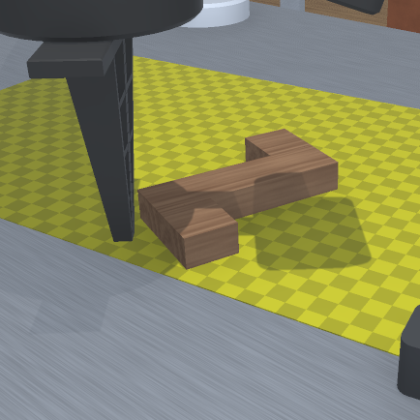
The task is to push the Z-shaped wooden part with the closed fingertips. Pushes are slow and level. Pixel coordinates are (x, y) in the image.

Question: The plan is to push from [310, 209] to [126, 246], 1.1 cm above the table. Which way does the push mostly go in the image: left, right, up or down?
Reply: left

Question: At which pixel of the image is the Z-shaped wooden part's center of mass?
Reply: [242, 189]

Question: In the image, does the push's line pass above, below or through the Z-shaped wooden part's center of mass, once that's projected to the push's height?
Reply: Below it

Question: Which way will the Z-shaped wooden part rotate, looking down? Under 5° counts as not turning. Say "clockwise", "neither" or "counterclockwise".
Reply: clockwise
